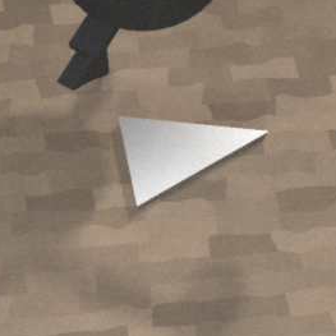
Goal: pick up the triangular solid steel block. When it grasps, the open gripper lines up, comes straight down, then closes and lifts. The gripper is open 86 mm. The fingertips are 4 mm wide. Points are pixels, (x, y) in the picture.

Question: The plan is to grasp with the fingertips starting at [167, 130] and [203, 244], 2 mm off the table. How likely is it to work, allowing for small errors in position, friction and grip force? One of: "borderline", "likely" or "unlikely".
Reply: unlikely
